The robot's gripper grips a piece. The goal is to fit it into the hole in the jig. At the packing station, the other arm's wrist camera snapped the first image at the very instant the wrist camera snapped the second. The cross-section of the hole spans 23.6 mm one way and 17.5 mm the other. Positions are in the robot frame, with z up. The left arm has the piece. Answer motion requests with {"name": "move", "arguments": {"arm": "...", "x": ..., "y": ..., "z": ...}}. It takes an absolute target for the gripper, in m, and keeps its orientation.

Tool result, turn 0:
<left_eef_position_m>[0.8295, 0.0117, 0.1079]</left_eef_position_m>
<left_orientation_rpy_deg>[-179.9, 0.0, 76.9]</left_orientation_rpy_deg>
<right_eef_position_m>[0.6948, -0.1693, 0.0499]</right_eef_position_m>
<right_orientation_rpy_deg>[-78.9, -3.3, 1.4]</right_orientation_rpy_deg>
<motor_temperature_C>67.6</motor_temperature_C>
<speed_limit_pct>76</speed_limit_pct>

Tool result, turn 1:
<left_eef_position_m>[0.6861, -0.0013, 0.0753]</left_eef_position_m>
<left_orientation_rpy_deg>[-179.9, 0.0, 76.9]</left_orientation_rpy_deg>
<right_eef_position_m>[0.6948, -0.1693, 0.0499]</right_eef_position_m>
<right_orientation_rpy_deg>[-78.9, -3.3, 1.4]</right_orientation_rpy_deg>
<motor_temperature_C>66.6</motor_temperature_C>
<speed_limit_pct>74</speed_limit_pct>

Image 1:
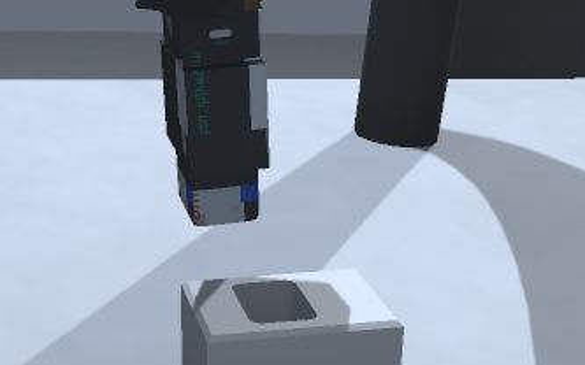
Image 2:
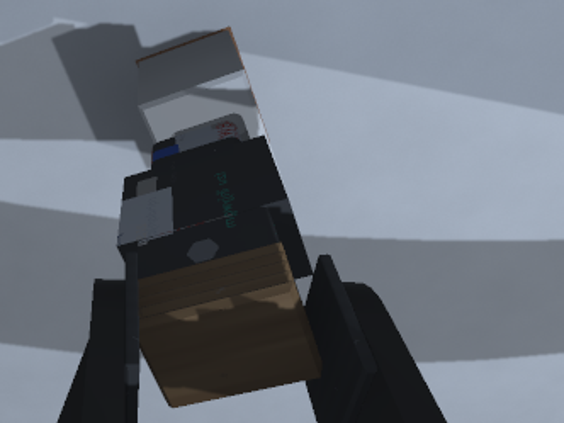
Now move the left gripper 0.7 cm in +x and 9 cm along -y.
{"name": "move", "arguments": {"arm": "left", "x": 0.6931, "y": -0.0913, "z": 0.0753}}
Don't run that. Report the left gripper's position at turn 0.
[0.8295, 0.0117, 0.1079]
